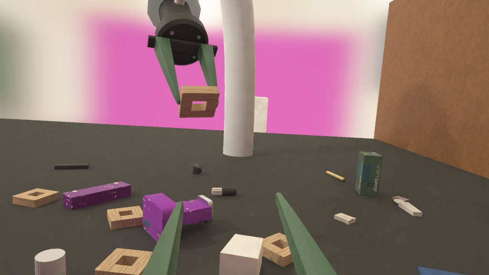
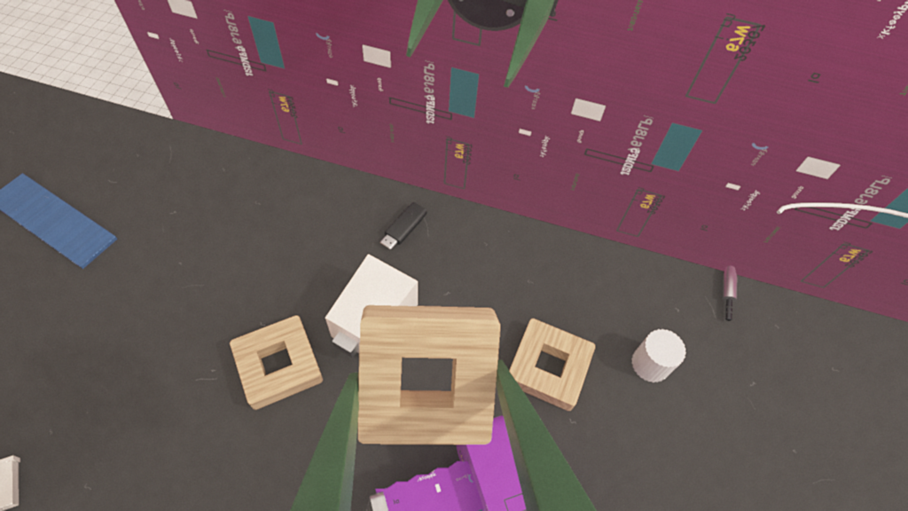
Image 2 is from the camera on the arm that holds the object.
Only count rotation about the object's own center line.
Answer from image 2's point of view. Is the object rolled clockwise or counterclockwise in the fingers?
Clockwise
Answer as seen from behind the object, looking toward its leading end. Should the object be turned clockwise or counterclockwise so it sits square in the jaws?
Counterclockwise
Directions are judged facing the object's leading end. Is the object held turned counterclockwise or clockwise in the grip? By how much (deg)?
Counterclockwise, 7°
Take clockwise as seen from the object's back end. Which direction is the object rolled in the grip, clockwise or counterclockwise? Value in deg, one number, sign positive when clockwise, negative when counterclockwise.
7
